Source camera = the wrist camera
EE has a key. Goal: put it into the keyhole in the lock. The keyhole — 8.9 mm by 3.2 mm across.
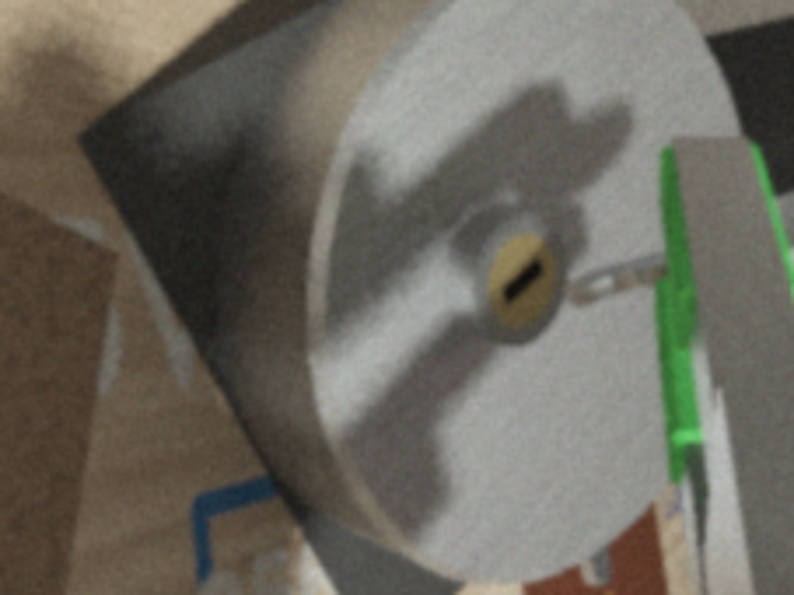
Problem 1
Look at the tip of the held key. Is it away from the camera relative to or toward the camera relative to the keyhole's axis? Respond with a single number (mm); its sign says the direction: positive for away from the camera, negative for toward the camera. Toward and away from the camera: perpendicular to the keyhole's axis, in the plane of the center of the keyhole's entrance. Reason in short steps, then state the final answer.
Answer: Tip at [568, 293], keyhole at [522, 280]
Gap along the axis ≈ 9.7 mm
Pushed straight in, it lands at [520, 284]
Its miss has a component of 1.6 px toward the camera
Scale that way ≈ 4.6 px/mm
Offset = 1.6 / 4.6 = 0.3 mm
So: -0.3
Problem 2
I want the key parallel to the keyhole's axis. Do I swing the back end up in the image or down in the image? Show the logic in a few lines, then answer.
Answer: Tip at [568, 293]
30 mm back along its center line: [752, 244]
If it were straight, that would be at [744, 329]
The difference has a component of 85.8 px up in the image
At about 7.86 px/mm, that's 85.8 / 7.86 = 10.9 mm
Its back end leans asin(10.9 / 30) = 21° that way, so its tip points down in the image
So: down
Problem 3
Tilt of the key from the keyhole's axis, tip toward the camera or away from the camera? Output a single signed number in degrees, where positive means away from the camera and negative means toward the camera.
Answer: -3
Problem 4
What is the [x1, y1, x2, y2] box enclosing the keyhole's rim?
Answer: [500, 255, 544, 306]
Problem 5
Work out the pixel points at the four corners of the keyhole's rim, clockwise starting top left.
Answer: [500, 288], [538, 255], [544, 272], [507, 306]
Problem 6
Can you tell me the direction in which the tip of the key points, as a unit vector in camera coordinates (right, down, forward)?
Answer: [-0.80, 0.26, 0.54]
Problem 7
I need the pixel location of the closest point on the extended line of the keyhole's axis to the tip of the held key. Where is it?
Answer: [570, 290]
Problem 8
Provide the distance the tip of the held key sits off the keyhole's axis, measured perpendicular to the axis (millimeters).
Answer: 0.7 mm
